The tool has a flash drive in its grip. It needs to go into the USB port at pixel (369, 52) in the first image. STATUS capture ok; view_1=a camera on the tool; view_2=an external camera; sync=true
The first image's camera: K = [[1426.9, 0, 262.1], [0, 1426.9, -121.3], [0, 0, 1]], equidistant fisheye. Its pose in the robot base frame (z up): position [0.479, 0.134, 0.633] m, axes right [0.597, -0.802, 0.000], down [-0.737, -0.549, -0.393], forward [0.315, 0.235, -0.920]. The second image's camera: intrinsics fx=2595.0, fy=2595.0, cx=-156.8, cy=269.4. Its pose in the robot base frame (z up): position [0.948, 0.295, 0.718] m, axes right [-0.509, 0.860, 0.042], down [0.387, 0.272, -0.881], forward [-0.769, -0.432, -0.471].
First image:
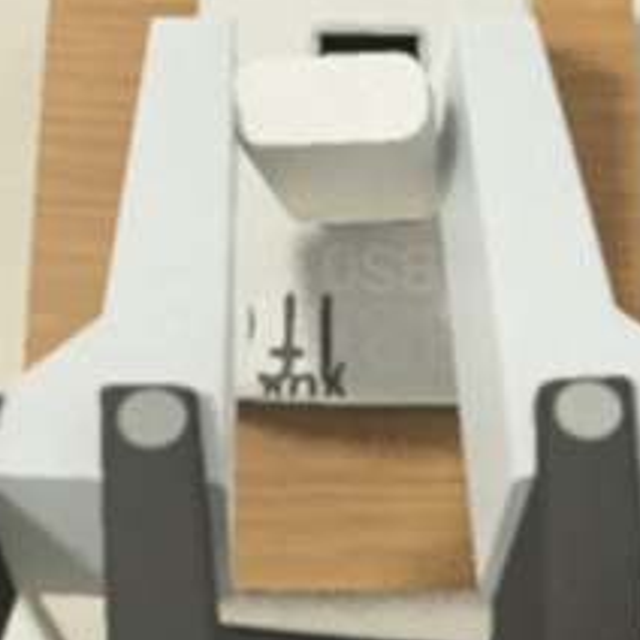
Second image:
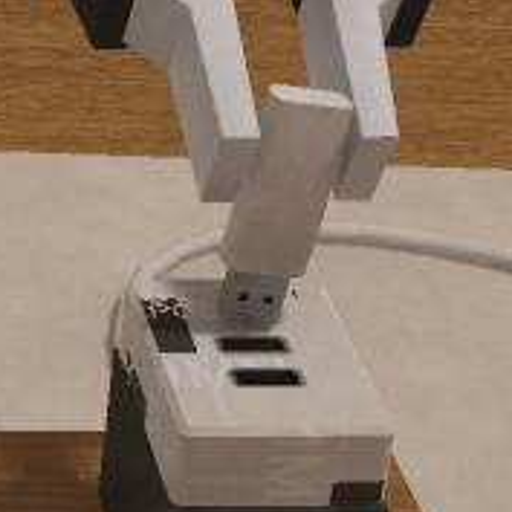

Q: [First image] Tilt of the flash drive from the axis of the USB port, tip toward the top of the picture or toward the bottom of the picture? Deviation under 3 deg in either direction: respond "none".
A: none

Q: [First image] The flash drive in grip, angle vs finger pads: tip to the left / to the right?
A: right

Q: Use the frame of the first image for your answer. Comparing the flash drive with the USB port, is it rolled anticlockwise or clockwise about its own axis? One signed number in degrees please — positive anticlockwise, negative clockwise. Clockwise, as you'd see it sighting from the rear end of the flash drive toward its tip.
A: 1

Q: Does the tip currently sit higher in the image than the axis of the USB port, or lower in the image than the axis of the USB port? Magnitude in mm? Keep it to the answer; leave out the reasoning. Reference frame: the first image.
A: lower, 19.7 mm

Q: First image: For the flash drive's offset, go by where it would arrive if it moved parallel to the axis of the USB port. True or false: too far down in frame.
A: True

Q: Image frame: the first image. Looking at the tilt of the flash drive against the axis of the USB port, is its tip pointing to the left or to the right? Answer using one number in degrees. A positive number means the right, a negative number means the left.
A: 8

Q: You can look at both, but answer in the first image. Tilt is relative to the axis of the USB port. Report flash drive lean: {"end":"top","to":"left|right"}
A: {"end":"top","to":"left"}
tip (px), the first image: (370, 207)
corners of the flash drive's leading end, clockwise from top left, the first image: (319, 190), (421, 186), (422, 224), (319, 227)
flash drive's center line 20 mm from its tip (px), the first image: (356, 172)
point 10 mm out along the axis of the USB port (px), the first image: (375, 28)
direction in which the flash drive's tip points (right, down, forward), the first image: [0.14, 0.40, 0.90]
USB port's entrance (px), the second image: (266, 377)
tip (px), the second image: (245, 317)
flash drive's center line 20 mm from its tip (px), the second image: (271, 230)
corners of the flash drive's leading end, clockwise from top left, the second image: (214, 308), (271, 315), (276, 326), (220, 319)
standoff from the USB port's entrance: 2.4 mm
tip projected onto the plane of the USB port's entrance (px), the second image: (244, 327)
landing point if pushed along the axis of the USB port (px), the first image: (369, 210)
